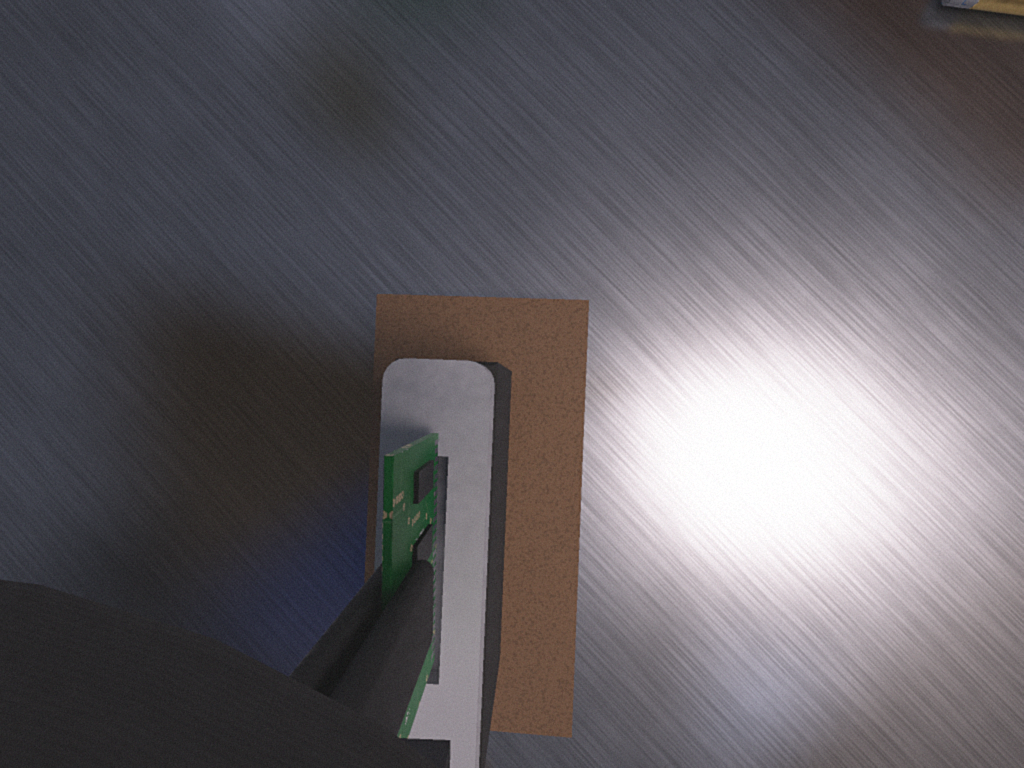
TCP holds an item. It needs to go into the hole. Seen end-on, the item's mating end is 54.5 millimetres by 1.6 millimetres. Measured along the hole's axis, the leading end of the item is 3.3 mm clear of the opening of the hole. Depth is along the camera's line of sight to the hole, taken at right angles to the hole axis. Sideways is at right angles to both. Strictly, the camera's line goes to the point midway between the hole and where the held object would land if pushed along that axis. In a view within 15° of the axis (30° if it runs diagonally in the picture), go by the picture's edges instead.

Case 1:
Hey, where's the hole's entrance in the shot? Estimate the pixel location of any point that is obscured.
(436, 569)

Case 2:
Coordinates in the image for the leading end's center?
(433, 545)

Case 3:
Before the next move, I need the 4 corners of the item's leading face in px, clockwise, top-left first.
(431, 435), (438, 435), (434, 656), (427, 656)

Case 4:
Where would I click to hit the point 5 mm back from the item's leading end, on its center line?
(428, 553)

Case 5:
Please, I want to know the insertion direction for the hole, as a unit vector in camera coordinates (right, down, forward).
[0.06, 0.01, 1.00]

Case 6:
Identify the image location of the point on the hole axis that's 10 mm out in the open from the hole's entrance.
(426, 587)

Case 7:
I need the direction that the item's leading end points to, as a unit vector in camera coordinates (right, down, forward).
[0.03, 0.01, 1.00]

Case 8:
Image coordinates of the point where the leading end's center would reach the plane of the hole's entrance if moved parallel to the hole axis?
(436, 541)

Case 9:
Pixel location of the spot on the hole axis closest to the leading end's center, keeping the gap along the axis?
(433, 575)

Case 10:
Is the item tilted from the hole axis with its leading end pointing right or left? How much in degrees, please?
Left, 2°

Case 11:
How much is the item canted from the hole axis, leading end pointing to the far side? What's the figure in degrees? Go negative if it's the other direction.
1

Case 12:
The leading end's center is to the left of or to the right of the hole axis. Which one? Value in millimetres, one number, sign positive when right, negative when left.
-3.8

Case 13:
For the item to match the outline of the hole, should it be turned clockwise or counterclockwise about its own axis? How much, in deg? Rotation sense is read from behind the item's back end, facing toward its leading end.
Clockwise, 1°

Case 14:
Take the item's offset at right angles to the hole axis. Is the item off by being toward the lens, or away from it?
Toward the lens, 6.1 mm.

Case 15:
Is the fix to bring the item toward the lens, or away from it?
Away from the lens, 6.1 mm.
